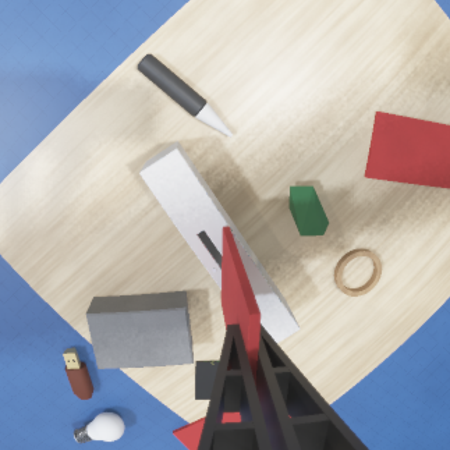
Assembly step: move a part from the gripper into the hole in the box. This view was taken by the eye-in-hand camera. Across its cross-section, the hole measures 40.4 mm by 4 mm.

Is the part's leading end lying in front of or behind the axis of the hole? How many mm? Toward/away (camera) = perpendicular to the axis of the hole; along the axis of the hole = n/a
0.6 mm in front
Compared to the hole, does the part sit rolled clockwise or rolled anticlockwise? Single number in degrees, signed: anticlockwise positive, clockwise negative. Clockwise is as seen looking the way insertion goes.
-33
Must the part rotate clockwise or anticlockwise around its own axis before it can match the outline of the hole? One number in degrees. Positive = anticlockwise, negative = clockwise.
33
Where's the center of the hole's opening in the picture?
(223,264)
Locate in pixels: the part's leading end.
(225,265)
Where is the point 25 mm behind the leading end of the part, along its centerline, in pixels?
(230,285)
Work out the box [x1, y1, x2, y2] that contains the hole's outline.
[197, 230, 248, 296]
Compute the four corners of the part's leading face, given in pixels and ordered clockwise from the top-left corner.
(222,226), (229,226), (227,301), (220,301)
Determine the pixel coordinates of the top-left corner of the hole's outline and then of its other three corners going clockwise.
(197,234), (204,230), (248,292), (241,296)
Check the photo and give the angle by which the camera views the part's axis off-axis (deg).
22
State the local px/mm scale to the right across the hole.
2.1
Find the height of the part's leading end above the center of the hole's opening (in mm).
2.8
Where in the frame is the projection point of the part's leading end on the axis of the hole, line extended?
(223,266)
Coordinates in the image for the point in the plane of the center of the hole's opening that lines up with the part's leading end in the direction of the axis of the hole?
(224,263)
